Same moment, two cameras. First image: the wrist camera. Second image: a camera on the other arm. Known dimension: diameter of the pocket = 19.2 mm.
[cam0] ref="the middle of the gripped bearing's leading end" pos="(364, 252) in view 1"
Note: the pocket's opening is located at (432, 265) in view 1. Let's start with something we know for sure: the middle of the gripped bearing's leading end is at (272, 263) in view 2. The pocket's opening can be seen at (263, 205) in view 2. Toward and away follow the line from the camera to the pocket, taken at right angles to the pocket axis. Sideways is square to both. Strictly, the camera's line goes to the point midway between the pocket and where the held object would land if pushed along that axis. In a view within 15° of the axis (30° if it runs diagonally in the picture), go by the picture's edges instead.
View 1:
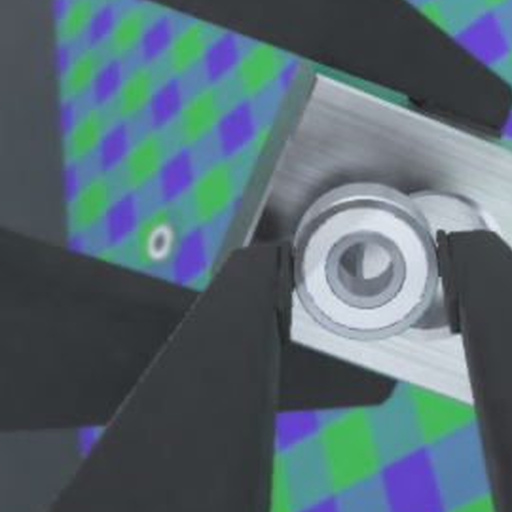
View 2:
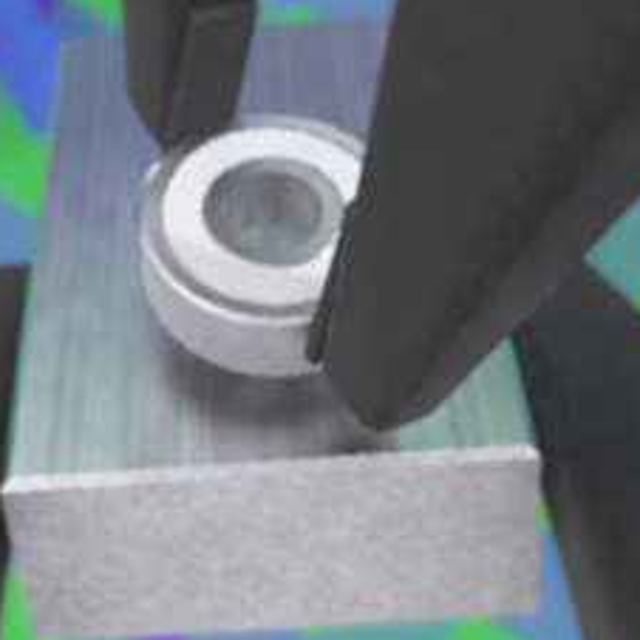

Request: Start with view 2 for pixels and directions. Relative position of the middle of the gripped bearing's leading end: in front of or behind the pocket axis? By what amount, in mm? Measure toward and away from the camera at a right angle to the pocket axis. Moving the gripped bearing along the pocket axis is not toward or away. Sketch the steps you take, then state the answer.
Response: View 2: leading end at (272, 263), pocket at (263, 205)
View 1: leading end at (364, 252), pocket at (432, 265)
Let g be the gap along the axis, d the offset away from view 2's camera, and s the offset to the right in view 2
s ≈ 0.3 mm
In view 2 it looks -4.2 mm out along the axis: 0.76 g + 0.65 d = -4.2
In view 1 it looks -6.5 mm across the axis (right is positive): 0.57 d - 0.82 s = -6.5
Solving: g = 3.9 mm, d = -11.0 mm
Final answer: 11.0 mm in front

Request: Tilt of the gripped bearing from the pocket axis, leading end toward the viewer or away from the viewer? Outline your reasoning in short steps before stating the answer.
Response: Leading end at (272, 263)
10 mm back along its center line: (273, 169)
If it were straight, that would be at (262, 154)
The difference has a component of 14.4 px toward the viewer
At about 9.2 px/mm, that's 14.4 / 9.2 = 1.6 mm
Its rear end leans asin(1.6 / 10) = 9° that way, so its leading end points away from the viewer
Final answer: away

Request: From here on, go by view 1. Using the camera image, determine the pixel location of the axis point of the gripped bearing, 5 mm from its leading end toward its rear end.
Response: (365, 266)

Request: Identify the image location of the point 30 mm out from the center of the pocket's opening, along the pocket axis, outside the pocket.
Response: (503, 371)

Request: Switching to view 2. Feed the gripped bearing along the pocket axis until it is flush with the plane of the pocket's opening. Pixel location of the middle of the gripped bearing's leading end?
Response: (276, 303)

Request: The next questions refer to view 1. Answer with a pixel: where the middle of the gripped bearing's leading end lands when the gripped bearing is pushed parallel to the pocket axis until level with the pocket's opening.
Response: (359, 241)

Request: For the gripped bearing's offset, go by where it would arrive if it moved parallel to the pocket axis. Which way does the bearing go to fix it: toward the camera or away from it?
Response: Away from the camera, 8.6 mm.

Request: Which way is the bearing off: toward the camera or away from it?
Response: Toward the camera, 8.6 mm.
